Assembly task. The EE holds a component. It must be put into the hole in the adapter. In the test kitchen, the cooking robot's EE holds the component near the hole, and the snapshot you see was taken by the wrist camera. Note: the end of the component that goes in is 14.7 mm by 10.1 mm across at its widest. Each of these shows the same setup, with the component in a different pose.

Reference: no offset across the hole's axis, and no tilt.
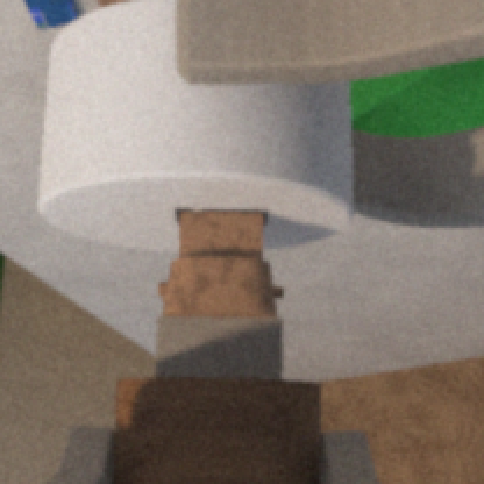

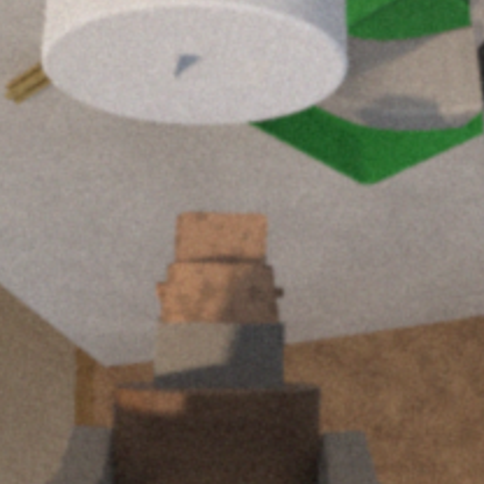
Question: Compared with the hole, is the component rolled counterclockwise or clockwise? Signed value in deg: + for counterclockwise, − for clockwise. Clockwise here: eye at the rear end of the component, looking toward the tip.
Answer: 0
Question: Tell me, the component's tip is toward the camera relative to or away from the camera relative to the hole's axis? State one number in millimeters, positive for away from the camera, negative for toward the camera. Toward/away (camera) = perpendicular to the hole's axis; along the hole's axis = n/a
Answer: -3.9
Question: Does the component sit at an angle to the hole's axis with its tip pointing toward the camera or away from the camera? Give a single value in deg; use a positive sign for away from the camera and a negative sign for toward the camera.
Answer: -9
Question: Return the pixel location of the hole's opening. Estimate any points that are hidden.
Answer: (220, 70)
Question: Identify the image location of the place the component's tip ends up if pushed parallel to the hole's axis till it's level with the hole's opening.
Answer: (222, 62)
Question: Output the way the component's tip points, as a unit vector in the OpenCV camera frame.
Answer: [0.01, -0.99, 0.10]

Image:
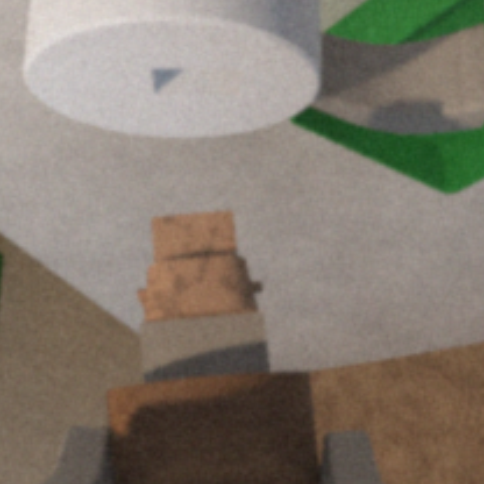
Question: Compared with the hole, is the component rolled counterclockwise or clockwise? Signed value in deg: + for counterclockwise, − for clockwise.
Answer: 0
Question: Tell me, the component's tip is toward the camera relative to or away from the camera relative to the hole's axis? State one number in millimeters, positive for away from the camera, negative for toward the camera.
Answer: -0.2
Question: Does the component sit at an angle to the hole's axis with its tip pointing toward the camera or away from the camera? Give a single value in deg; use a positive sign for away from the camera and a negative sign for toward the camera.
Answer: 0
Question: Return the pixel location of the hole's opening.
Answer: (196, 82)
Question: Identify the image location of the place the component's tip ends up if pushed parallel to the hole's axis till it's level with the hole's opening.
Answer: (196, 81)
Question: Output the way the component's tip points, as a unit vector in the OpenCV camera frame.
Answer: [-0.09, -0.96, 0.27]

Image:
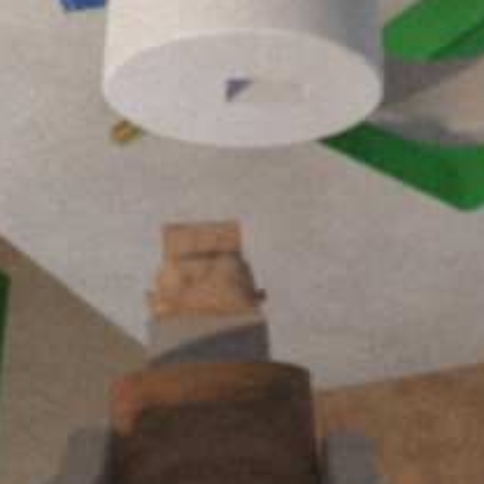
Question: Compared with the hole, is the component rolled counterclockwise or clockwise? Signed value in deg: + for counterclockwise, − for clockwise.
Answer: 0
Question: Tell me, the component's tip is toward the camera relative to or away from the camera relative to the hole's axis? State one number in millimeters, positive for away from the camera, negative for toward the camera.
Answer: -1.2
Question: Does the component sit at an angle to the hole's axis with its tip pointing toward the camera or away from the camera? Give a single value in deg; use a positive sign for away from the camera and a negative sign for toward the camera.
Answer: 10
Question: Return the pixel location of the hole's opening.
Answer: (267, 92)
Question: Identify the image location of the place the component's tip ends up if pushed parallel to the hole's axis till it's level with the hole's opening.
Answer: (204, 89)
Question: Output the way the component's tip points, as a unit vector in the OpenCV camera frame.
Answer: [-0.06, -0.88, 0.47]

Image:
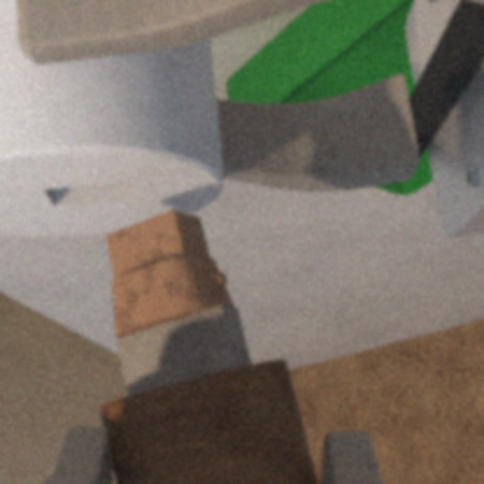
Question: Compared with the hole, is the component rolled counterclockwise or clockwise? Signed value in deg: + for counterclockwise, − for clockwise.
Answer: 27
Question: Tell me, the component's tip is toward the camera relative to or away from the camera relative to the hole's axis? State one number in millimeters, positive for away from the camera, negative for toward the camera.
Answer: -1.1
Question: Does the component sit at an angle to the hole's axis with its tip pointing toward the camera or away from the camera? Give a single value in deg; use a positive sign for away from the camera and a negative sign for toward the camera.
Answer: 1
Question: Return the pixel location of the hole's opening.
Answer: (93, 194)
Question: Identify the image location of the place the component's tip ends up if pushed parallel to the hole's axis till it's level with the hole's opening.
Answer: (150, 189)
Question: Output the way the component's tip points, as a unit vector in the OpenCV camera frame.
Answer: [-0.24, -0.94, 0.25]

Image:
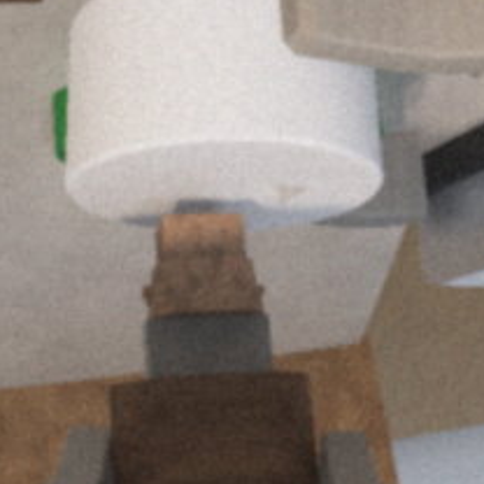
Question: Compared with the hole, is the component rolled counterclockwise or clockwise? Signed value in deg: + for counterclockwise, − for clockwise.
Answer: 13
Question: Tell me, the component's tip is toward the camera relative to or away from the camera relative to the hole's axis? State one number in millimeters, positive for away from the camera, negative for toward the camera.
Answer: 2.2
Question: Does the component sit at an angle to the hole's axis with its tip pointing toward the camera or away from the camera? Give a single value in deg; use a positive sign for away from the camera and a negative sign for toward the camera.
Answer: 2
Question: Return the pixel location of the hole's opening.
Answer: (254, 191)
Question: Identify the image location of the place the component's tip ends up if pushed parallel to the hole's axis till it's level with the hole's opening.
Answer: (197, 196)
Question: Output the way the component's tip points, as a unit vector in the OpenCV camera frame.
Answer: [-0.08, -0.95, 0.30]

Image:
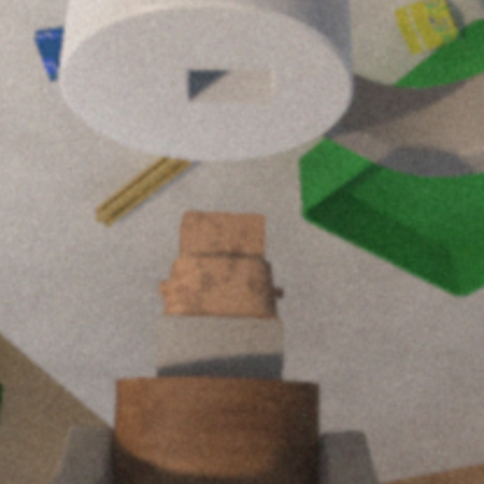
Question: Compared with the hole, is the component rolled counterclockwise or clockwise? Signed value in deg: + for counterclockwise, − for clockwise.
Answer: -6
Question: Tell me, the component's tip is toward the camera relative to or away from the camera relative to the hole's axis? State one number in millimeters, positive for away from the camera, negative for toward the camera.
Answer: 1.6
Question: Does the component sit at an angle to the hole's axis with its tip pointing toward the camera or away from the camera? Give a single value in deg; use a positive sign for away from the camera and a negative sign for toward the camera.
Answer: -10
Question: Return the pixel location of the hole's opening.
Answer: (230, 87)
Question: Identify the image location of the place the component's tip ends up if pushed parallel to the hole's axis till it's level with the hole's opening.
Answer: (225, 91)
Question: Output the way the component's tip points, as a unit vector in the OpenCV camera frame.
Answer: [0.02, -0.97, 0.26]

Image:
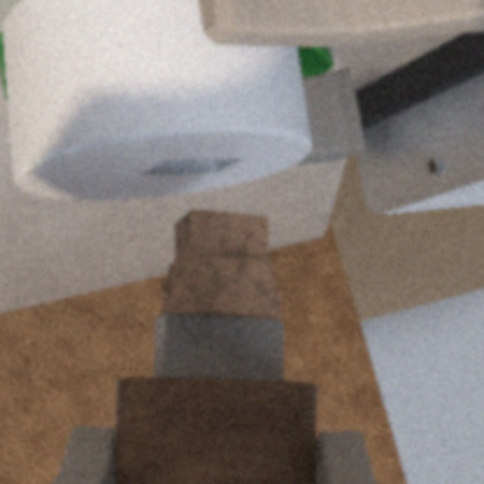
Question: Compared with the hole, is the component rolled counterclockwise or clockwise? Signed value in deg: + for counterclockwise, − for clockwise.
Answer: 7
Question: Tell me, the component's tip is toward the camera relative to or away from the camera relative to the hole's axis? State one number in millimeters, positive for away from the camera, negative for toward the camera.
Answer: -9.3
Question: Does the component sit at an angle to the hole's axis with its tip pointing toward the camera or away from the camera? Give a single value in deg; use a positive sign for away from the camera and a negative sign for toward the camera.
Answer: 6
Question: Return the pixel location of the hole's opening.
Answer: (191, 166)
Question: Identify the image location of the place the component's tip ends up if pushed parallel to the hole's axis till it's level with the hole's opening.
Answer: (213, 153)
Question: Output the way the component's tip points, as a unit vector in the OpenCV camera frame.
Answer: [0.02, -0.97, 0.26]
